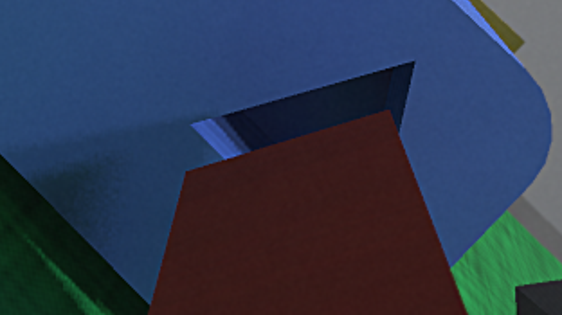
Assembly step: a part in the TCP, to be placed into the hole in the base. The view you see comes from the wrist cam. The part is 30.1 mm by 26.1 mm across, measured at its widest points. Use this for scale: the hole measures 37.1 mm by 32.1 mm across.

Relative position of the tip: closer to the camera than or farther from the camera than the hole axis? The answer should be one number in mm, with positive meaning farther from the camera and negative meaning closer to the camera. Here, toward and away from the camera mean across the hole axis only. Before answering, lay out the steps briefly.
Tip at [305, 197], hole at [321, 159]
Gap along the axis ≈ 11.5 mm
Pushed straight in, it lands at [307, 164]
Its miss has a component of 6.2 px farther from the camera
Scale that way ≈ 6.47 px/mm
Offset = 6.2 / 6.47 = 1.0 mm
Final answer: 1.0
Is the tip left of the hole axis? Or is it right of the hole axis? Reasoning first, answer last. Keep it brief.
Tip at [305, 197], hole at [321, 159]
Gap along the axis ≈ 11.5 mm
Pushed straight in, it lands at [307, 164]
Its miss has a component of 13.5 px left
Scale that way ≈ 6.42 px/mm
Offset = 13.5 / 6.42 = 2.1 mm
Final answer: left
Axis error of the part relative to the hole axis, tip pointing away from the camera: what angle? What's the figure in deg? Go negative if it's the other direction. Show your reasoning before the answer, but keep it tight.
Tip at [305, 197]
20 mm back along its center line: [311, 278]
If it were straight, that would be at [299, 274]
The difference has a component of 3.3 px farther from the camera
At about 8.69 px/mm, that's 3.3 / 8.69 = 0.4 mm
Its rear end leans asin(0.4 / 20) = 1° that way, so its tip points closer to the camera
Final answer: -1
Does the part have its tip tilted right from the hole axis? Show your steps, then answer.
Tip at [305, 197]
20 mm back along its center line: [311, 278]
If it were straight, that would be at [299, 274]
The difference has a component of 12.0 px right
At about 8.59 px/mm, that's 12.0 / 8.59 = 1.4 mm
Its rear end leans asin(1.4 / 20) = 4° that way, so its tip points left
Final answer: no
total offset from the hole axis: 2.3 mm
